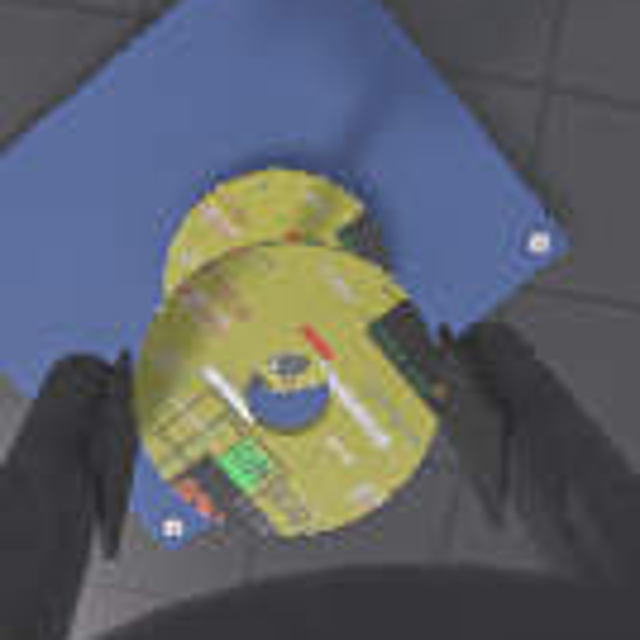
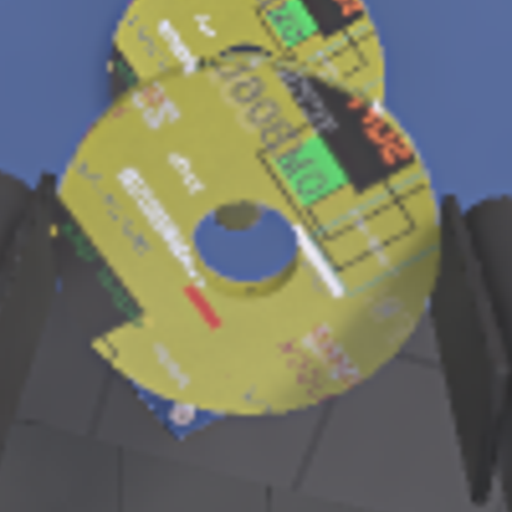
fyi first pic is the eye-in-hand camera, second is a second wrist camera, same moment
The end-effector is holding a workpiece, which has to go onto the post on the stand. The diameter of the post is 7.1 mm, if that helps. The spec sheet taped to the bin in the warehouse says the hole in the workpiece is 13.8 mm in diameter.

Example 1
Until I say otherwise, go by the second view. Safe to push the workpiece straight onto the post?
Yes. It's lined up and straight, so push it straight on.
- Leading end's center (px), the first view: (287, 386)
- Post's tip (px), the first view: (292, 357)
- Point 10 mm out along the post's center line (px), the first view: (295, 375)
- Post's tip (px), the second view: (237, 209)
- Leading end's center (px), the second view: (246, 234)
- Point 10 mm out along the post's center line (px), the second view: (234, 241)
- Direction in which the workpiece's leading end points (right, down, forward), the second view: [0.02, -0.30, 0.96]
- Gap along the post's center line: 10.7 mm
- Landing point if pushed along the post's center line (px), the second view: (248, 200)
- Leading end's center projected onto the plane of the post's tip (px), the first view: (284, 366)
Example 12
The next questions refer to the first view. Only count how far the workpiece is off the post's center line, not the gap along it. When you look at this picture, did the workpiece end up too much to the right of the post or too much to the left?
left
